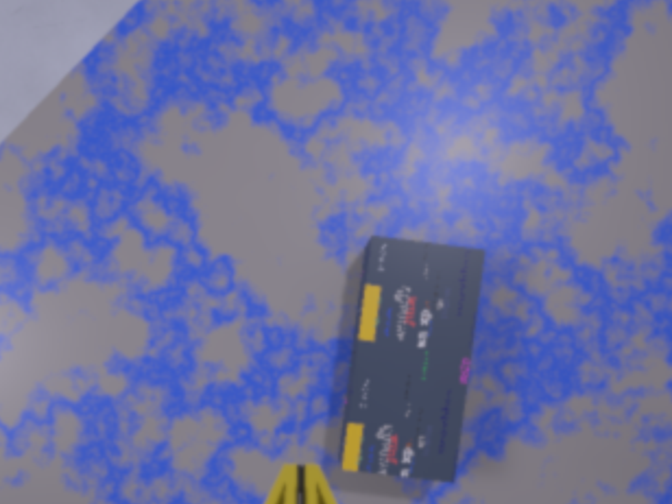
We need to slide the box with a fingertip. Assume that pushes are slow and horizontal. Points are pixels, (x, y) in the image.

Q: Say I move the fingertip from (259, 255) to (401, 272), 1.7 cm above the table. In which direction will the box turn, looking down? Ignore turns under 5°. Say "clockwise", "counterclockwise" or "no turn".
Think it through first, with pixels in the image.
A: In the image, it goes mostly right.
The center of mass is at (407, 359).
The push's line passes above the center of mass.
Pushing right, above the center of mass, turns it clockwise.
Answer: clockwise
